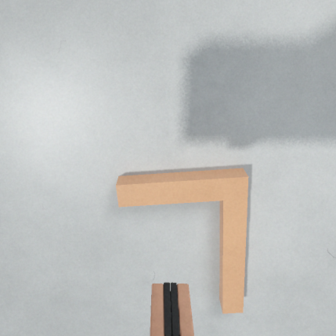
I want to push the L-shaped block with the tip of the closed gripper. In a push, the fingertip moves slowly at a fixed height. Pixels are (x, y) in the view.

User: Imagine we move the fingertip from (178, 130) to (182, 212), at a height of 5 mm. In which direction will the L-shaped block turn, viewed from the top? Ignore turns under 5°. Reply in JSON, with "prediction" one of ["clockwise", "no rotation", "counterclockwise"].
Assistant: {"prediction": "counterclockwise"}
